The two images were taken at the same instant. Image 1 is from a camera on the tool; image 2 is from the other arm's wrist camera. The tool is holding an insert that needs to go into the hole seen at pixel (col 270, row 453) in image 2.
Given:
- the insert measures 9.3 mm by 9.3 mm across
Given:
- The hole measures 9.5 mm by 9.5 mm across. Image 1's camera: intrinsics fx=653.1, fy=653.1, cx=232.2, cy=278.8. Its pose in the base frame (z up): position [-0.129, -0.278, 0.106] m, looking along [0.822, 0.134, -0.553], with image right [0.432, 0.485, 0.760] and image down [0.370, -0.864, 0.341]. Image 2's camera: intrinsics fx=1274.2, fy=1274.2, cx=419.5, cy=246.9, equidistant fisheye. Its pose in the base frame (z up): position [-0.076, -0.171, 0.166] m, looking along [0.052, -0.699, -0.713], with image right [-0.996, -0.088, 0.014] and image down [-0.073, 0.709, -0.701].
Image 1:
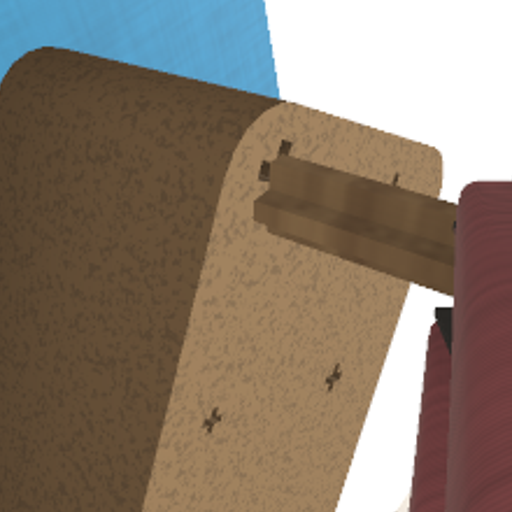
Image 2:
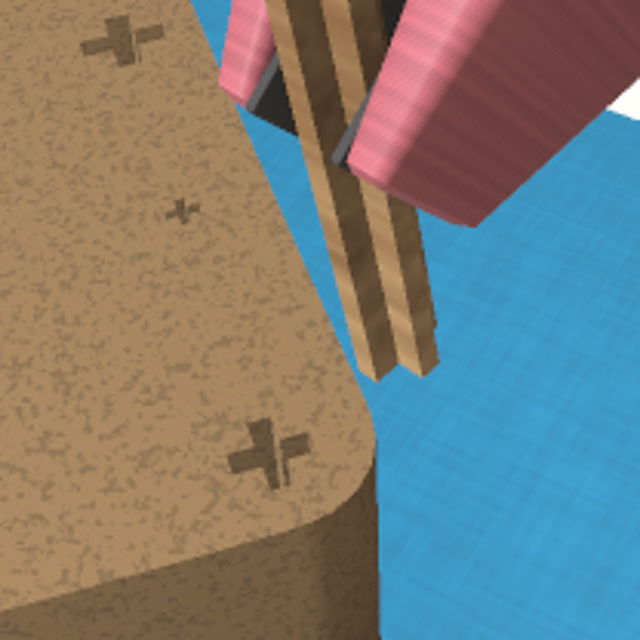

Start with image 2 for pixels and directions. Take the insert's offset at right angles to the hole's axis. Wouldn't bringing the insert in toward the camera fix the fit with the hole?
Yes
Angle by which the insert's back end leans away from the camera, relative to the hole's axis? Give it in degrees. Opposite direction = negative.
-2
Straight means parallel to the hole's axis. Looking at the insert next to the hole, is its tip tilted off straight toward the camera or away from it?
Its tip is tilted off away from the camera.
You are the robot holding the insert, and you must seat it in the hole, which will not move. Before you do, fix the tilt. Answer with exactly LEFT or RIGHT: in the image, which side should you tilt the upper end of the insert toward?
RIGHT
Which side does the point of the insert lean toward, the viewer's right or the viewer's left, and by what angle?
The viewer's right, 8°
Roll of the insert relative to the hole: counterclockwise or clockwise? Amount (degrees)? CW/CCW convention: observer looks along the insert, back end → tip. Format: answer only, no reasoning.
counterclockwise, 26°
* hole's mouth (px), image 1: (278, 173)
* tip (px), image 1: (273, 193)
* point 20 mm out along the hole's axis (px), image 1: (404, 212)
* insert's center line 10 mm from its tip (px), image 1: (351, 218)
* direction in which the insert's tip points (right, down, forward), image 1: [-0.84, -0.33, 0.44]
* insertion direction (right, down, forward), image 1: [-0.76, -0.34, 0.55]
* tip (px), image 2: (399, 349)
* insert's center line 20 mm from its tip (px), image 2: (371, 221)
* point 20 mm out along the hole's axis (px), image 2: (255, 333)
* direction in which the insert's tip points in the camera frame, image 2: [0.12, 0.66, 0.74]
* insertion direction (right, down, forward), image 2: [-0.01, 0.70, 0.71]
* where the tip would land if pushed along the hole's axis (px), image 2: (398, 407)
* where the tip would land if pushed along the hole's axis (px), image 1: (210, 172)
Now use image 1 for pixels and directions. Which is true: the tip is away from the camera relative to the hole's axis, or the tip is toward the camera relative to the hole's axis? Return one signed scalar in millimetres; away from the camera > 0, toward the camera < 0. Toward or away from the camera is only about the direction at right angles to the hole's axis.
-15.0
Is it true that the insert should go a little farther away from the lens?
Yes
